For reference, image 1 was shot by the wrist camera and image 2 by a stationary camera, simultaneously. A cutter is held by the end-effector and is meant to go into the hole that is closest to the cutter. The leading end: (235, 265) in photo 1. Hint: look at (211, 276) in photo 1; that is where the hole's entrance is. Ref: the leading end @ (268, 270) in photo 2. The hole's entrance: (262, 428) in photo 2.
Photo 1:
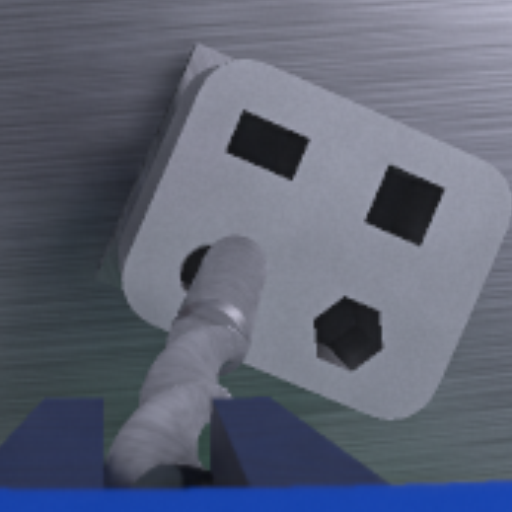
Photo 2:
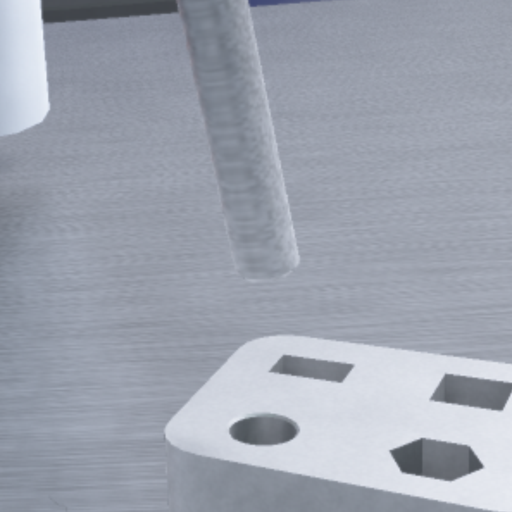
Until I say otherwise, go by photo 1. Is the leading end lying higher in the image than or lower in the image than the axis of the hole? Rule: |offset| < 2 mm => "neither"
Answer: higher

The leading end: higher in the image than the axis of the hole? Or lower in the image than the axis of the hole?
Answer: higher

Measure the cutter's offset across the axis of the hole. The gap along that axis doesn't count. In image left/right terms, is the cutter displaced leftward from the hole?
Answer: No

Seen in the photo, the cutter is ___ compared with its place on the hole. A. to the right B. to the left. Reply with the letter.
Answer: A

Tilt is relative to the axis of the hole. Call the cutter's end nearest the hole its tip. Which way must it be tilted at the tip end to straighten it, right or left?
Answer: left

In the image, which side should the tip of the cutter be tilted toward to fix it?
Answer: Left

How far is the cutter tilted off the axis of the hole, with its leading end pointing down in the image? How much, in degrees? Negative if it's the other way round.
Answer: -4

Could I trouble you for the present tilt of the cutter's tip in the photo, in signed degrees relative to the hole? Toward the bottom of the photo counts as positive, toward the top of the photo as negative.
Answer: -4°
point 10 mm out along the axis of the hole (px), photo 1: (215, 283)
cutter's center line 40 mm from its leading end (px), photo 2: (218, 31)
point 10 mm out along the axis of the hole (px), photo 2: (260, 372)
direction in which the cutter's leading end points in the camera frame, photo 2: [0.26, 0.91, 0.32]
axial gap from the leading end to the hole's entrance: 25 mm
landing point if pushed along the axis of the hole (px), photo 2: (272, 415)
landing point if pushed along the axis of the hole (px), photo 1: (221, 249)
